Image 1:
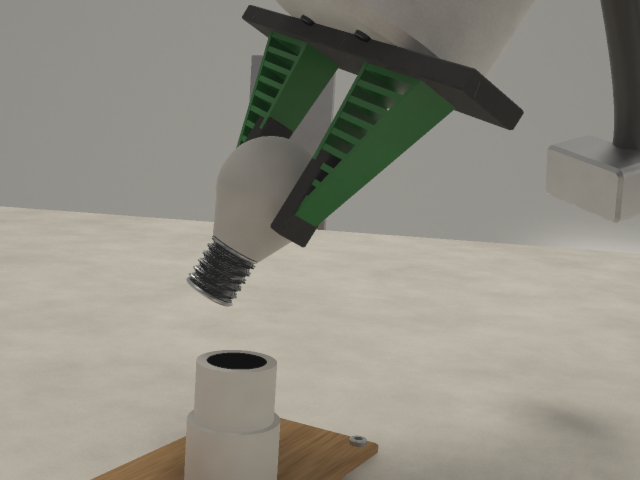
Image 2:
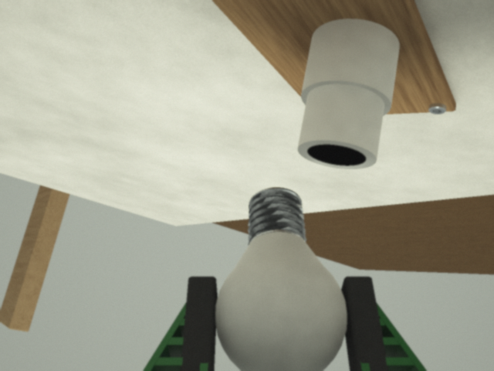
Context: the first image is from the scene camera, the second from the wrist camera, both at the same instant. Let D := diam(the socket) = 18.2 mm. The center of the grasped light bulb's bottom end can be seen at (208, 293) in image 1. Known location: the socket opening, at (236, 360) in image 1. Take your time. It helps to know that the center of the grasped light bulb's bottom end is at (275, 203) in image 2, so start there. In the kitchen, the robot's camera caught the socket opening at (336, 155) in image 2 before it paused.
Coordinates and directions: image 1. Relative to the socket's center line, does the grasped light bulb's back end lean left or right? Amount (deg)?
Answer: Right, 28 degrees

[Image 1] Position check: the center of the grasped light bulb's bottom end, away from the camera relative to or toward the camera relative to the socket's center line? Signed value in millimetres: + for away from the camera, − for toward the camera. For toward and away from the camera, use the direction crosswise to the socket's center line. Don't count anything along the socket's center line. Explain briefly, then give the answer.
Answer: Image 1: leading end at (208, 293), socket at (236, 360)
Image 2: leading end at (275, 203), socket at (336, 155)
Let g be the gap along the axis, d the offset away from image 1's camera, and s the offset to the right in image 1
s ≈ -9.8 mm
In image 1 it looks 20.4 mm out along the axis: 0.96 g + 0.28 d + 0.01 s = 20.4
In image 2 it looks -15.9 mm across the axis (right is positive): -0.87 d + 0.5 s = -15.9
Solving: g = 17.7 mm, d = 12.6 mm
Final answer: 12.6

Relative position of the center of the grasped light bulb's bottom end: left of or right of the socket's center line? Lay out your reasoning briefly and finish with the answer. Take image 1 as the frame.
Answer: Leading end at (208, 293), socket at (236, 360)
Gap along the axis ≈ 17.6 mm
Pushed straight in, it lands at (205, 348)
Its miss has a component of 32.0 px left
Scale that way ≈ 3.27 px/mm
Offset = 32.0 / 3.27 = 9.8 mm
Final answer: Left
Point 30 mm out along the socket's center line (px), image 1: (242, 262)
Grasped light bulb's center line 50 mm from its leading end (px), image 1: (292, 156)
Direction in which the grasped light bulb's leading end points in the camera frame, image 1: [-0.53, 0.85, 0.05]
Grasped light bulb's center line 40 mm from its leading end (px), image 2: (280, 324)
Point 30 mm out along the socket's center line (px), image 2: (320, 251)
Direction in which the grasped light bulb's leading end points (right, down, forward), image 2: [0.00, -0.75, 0.66]
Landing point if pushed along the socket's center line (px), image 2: (285, 150)

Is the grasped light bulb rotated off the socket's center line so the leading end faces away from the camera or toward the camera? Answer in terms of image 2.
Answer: Away

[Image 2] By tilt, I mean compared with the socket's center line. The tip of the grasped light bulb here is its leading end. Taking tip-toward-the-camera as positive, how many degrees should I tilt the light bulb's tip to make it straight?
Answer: 26 degrees
